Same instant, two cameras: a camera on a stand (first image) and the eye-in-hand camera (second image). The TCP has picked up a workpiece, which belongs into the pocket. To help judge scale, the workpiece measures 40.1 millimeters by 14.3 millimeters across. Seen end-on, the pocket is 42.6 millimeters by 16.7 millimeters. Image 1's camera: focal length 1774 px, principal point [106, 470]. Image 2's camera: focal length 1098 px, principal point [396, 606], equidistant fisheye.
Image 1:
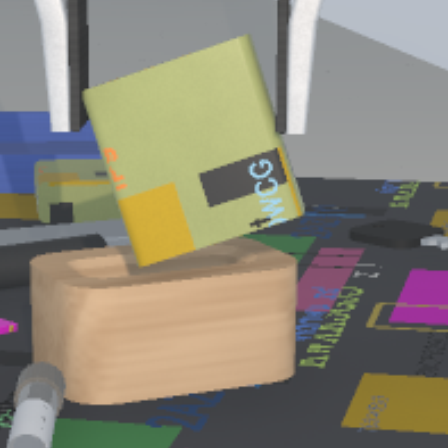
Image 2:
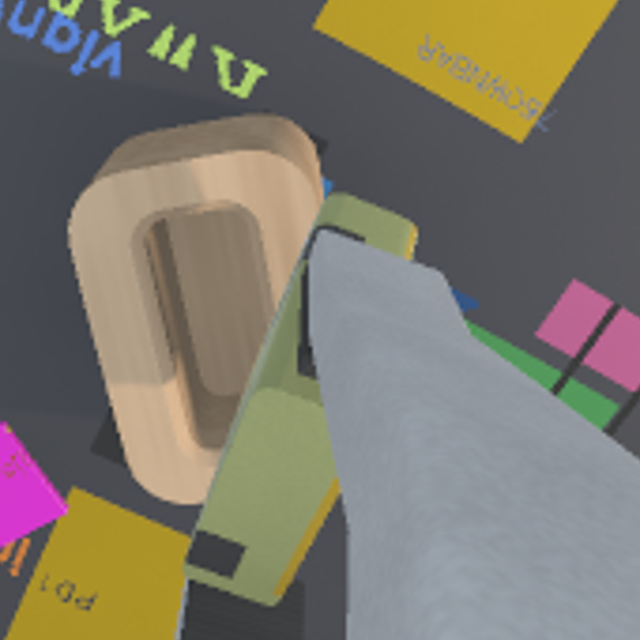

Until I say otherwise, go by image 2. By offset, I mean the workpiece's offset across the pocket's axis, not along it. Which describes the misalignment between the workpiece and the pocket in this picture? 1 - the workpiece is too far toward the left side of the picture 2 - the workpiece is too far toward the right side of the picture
2
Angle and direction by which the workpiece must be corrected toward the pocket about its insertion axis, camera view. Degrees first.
29° counterclockwise
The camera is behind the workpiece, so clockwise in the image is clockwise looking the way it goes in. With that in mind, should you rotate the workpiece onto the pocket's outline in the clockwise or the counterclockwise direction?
Rotate it in the counterclockwise direction.
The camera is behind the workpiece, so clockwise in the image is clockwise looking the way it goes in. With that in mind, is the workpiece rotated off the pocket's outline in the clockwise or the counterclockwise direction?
It's rotated off in the clockwise direction.
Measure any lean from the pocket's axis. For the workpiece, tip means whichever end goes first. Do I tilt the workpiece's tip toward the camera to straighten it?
No.
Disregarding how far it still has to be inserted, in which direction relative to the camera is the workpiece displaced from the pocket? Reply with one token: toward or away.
toward
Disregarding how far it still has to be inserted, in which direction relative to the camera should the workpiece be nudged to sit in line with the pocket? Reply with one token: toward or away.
away
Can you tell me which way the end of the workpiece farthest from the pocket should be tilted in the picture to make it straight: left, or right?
Right
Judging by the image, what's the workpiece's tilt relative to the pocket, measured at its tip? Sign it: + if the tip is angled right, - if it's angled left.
9°
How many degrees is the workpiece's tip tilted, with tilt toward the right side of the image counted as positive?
9°
